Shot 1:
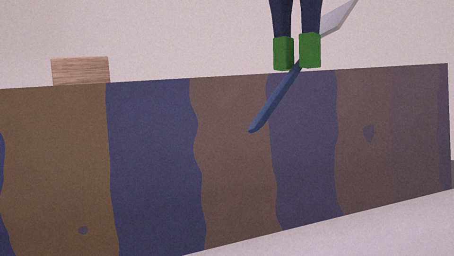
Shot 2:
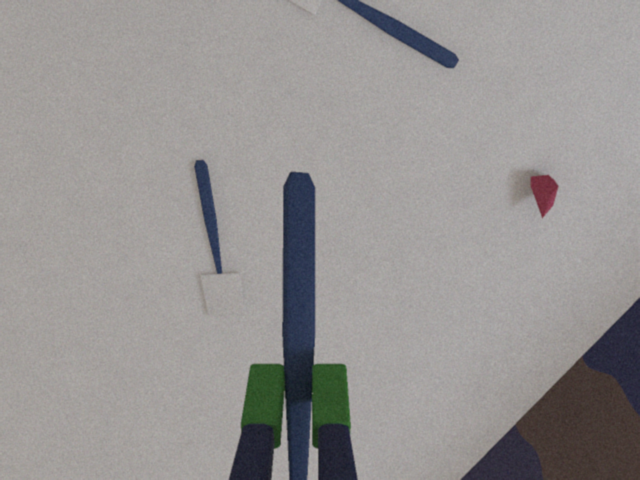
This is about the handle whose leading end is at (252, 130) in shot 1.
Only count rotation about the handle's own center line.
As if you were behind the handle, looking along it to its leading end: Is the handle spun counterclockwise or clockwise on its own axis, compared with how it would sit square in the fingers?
Clockwise

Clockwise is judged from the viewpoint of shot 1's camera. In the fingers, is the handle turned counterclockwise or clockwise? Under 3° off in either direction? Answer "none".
Counterclockwise

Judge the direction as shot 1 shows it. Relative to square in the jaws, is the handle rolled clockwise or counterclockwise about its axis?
Counterclockwise

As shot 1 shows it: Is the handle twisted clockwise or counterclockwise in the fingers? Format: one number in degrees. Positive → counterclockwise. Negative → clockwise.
18

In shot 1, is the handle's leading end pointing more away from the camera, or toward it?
Toward
